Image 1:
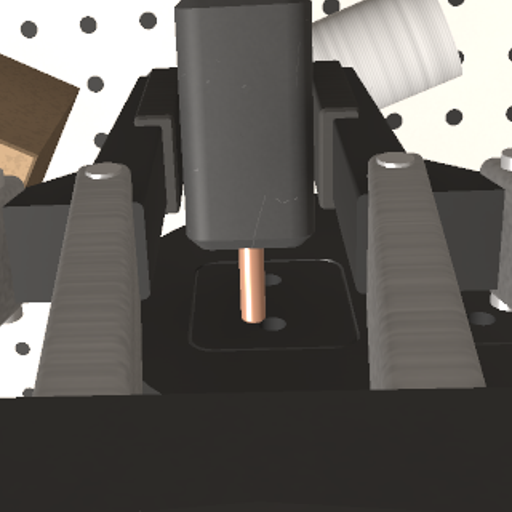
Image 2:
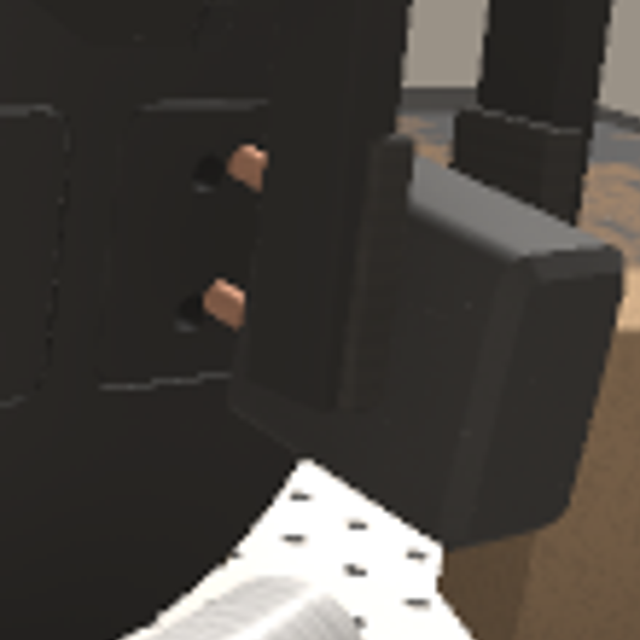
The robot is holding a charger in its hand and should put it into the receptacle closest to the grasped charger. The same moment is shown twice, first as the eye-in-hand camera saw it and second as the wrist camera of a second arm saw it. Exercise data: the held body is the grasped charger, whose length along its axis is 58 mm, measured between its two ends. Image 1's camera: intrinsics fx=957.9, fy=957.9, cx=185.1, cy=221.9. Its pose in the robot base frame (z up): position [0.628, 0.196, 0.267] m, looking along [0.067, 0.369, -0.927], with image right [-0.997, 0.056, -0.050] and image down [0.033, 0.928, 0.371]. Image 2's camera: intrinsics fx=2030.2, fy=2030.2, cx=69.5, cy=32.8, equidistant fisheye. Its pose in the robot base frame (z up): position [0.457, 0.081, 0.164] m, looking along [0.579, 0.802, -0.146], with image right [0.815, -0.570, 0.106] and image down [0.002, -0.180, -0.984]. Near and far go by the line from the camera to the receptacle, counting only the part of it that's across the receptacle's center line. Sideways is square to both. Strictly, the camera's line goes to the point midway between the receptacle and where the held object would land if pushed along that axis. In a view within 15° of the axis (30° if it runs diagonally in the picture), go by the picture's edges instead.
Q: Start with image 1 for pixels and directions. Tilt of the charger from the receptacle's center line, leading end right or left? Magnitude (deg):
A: Right, 0.2°
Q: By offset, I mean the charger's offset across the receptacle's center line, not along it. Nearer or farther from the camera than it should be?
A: nearer
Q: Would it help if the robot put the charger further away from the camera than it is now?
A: Yes
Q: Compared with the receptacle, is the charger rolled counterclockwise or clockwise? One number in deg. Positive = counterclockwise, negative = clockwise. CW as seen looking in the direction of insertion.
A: 0.0
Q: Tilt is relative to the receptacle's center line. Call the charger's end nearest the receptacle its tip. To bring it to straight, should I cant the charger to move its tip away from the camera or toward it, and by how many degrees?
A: Tip away from the camera, 5.5°
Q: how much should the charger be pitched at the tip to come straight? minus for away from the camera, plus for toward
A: -5.5°
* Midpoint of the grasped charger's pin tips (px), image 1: [253, 300]
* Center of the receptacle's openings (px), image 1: [270, 300]
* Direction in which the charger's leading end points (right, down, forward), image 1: [0.05, 0.96, 0.28]
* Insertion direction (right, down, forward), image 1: [0.06, 0.93, 0.37]
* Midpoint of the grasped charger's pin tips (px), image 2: [227, 229]
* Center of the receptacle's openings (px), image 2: [199, 244]
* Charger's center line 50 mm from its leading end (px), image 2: [495, 378]
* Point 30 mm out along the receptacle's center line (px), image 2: [354, 308]
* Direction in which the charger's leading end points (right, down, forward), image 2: [-0.56, -0.27, 0.78]
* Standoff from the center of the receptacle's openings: 1.2 mm
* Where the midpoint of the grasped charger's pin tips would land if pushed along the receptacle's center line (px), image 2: [221, 227]
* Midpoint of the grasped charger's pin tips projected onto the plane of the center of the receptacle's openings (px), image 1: [253, 306]
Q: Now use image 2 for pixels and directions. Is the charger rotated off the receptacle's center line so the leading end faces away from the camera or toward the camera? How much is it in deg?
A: Toward, 2.0°
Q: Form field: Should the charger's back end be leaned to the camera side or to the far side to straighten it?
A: The back end should be leaned 2.0° to the camera side.
